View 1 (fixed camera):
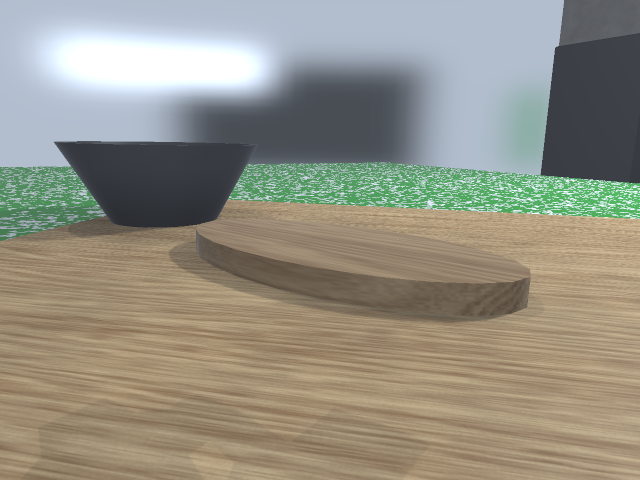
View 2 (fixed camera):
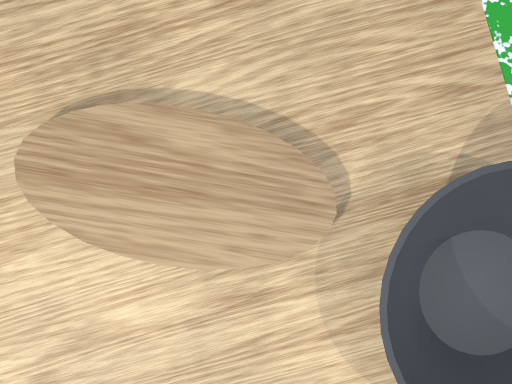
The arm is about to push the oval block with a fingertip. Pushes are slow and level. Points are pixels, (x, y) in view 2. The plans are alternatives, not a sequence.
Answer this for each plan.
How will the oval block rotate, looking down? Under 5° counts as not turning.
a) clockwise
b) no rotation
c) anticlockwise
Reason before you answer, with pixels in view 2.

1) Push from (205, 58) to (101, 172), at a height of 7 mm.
Center of mass: (176, 186)
Looking along the push, its line passes 36 mm right of the center of mass.
Pushing on the right turns it counterclockwise.
Answer: c

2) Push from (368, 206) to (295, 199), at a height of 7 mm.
Center of mass: (176, 186)
Looking along the push, its line passes 1 mm left of the center of mass.
That leaves almost no lever to turn it.
Answer: b
